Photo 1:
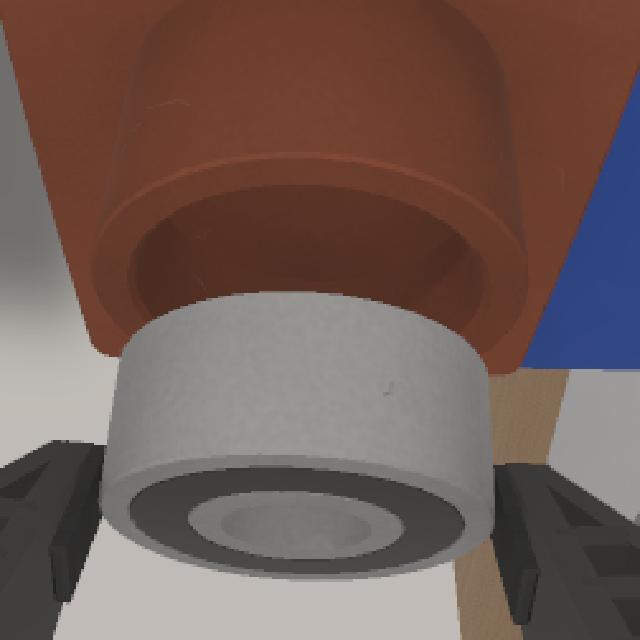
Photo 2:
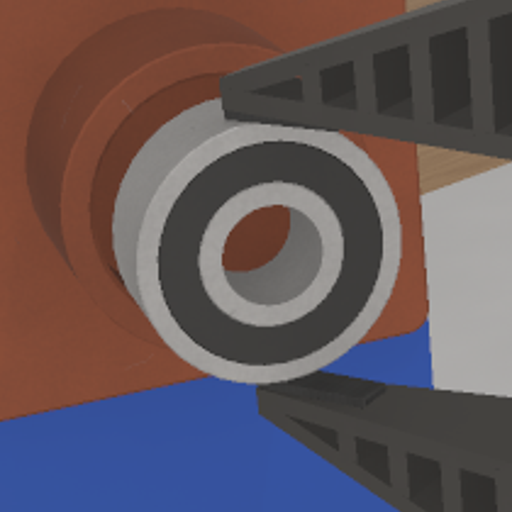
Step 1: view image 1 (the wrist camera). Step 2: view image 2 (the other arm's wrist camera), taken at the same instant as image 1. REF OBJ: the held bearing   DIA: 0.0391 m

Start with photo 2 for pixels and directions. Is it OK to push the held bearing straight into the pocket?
Yes. It's lined up and straight, so slide it straight in.
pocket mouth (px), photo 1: [308, 299]
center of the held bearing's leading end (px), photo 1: [303, 389]
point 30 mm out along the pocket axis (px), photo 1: [295, 555]
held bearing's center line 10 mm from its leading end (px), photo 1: [298, 476]
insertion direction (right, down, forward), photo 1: [0.03, -0.77, 0.63]
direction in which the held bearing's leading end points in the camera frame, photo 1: [0.04, -0.78, 0.62]
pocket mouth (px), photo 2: [221, 204]
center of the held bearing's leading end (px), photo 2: [242, 224]
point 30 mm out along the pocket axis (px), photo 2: [279, 262]
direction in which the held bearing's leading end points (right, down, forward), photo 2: [-0.36, -0.37, 0.86]
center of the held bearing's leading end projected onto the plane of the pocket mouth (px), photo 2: [221, 203]
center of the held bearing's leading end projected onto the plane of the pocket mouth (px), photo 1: [307, 299]
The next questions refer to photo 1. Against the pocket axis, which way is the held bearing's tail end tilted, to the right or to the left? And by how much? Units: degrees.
0°
